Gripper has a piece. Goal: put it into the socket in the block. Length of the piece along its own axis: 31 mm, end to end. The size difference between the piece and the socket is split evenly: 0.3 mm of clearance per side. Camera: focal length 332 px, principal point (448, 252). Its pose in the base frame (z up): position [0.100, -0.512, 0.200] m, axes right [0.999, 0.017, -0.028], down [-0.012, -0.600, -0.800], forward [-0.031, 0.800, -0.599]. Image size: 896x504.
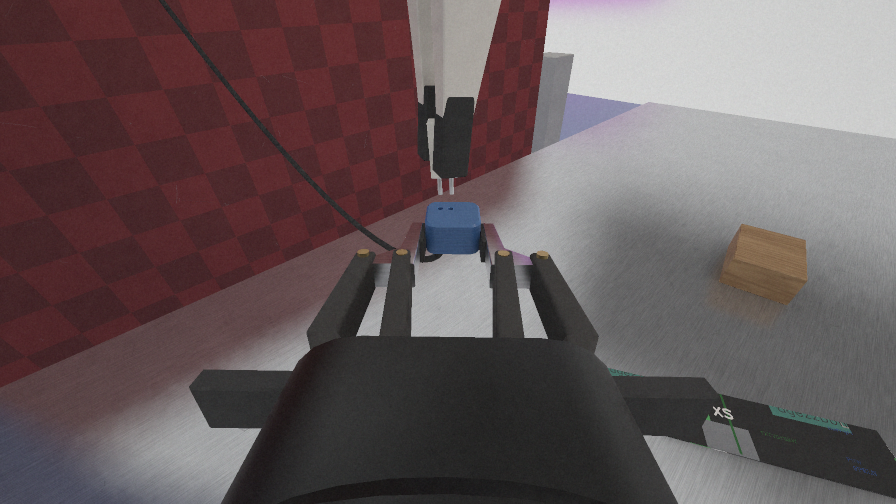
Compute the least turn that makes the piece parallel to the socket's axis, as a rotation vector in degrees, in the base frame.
[0, 3, 0]

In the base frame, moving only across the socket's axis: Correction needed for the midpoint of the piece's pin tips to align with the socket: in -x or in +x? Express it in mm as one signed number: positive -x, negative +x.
+1

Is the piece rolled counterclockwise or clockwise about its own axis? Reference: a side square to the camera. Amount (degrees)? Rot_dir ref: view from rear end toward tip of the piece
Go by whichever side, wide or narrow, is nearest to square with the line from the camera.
Hard to tell from this view: probably between 22.0° clockwise and 8.0° counterclockwise. I'd look again from closer, or from another side.

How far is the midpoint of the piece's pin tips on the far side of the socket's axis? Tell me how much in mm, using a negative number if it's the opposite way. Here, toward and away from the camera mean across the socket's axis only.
-8

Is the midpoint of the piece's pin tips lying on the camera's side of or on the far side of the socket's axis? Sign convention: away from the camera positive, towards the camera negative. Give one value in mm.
-8

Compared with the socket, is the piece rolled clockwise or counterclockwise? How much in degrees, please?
Hard to tell from this view: somewhere between 10.0° clockwise and 19.0° counterclockwise. A closer look or another angle would help.

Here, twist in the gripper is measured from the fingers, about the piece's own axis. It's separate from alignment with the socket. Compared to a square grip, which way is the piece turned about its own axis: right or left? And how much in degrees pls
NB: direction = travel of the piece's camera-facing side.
Hard to tell from this view: somewhere between 35.0° left and 6.0° left. A closer look or another angle would help.

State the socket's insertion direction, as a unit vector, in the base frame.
[-0.03, 0.00, -1.00]
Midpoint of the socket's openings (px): (445, 208)
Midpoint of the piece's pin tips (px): (446, 193)
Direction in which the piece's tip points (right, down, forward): [0.05, 0.80, 0.60]
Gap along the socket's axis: 12 mm
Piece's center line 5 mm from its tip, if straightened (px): (445, 183)
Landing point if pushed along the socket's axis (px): (446, 217)
